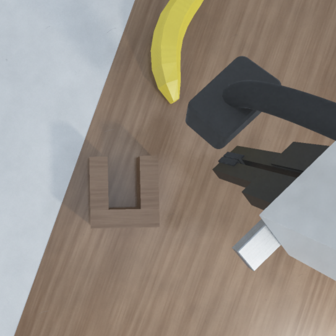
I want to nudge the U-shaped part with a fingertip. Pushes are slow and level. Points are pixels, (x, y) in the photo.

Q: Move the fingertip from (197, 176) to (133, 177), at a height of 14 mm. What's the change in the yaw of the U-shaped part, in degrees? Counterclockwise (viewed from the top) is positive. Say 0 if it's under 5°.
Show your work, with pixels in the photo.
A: In the photo, it goes mostly left.
The center of mass is at (123, 196).
The push's line passes above the center of mass.
Pushing left, above the center of mass, turns it counterclockwise.
Answer: 21
